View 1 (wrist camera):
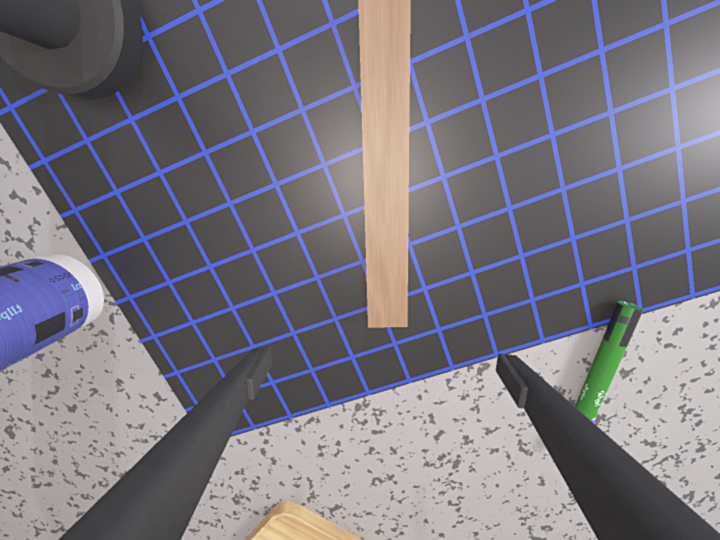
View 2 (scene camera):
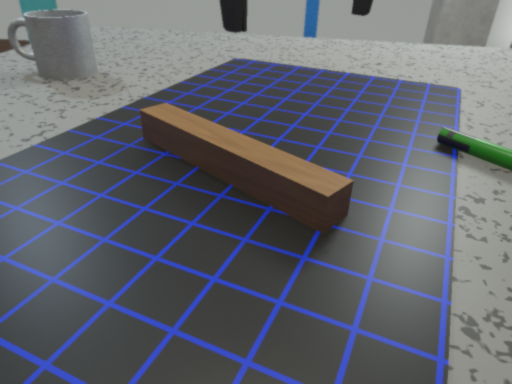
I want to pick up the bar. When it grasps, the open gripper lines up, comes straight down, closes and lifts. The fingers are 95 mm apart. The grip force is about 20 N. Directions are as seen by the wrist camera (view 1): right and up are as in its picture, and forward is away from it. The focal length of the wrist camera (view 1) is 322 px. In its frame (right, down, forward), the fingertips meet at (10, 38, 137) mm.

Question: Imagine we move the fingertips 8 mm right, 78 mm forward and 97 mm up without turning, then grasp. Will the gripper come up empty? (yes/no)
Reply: no

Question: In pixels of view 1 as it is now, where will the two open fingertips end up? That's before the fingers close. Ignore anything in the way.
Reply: (315, 180) and (457, 181)

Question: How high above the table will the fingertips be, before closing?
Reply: 16 mm
